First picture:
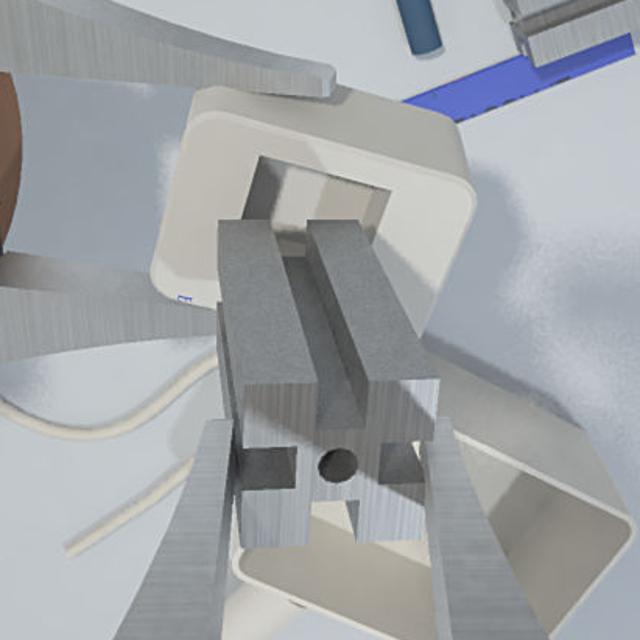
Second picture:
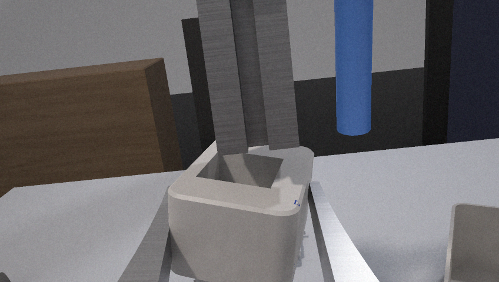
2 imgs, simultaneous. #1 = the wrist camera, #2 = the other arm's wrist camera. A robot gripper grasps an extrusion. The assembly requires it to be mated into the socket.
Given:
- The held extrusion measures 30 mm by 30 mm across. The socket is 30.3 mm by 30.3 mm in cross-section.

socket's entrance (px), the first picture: x=307, y=230
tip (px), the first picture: x=286, y=284
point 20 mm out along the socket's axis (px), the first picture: x=306, y=278
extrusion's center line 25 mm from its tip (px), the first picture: x=300, y=334
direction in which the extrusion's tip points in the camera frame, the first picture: [-0.16, -0.41, 0.90]
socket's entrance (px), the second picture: x=242, y=167
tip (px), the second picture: x=258, y=142
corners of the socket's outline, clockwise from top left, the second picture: x=219, y=149, x=283, y=158, x=270, y=188, x=195, y=176
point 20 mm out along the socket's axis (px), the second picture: x=244, y=122
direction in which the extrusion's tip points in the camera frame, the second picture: [0.12, 0.97, 0.23]
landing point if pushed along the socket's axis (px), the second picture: x=256, y=172
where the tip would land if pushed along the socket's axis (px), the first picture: x=287, y=252
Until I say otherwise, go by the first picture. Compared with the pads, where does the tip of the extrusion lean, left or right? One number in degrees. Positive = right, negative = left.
-8
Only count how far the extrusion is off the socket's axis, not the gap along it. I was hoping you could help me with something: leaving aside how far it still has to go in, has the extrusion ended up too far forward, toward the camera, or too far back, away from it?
back
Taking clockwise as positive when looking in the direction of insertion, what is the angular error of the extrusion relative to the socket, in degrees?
-13°
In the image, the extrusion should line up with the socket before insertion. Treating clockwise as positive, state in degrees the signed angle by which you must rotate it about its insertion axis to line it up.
+13°
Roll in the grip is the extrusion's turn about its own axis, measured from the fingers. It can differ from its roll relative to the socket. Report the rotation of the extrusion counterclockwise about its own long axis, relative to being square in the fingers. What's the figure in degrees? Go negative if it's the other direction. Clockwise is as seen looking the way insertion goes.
-4
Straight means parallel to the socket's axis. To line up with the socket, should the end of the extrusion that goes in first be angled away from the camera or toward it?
toward
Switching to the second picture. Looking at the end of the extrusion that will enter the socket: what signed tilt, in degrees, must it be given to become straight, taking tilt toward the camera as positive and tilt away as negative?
-8°
